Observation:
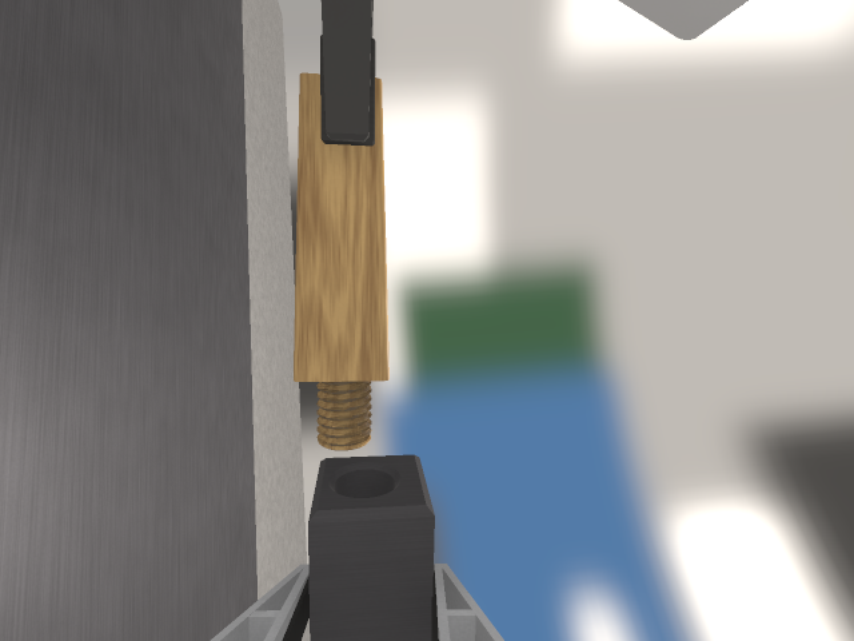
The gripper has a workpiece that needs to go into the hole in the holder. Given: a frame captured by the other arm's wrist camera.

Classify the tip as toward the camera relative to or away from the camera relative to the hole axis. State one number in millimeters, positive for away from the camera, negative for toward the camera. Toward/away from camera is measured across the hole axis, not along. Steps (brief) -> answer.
Tip at (344, 439), hole at (365, 478)
Gap along the axis ≈ 8.6 mm
Pushed straight in, it lands at (344, 467)
Its miss has a component of 12.5 px away from the camera
Scale that way ≈ 1.67 px/mm
Offset = 12.5 / 1.67 = 7.5 mm
=> 7.5
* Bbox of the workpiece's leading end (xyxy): [319, 430, 369, 450]
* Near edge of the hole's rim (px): (365, 494)
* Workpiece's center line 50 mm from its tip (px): (343, 269)
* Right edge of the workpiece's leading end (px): (369, 438)
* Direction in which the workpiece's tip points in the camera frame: [-0.02, 0.99, 0.15]
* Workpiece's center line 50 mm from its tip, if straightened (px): (343, 269)
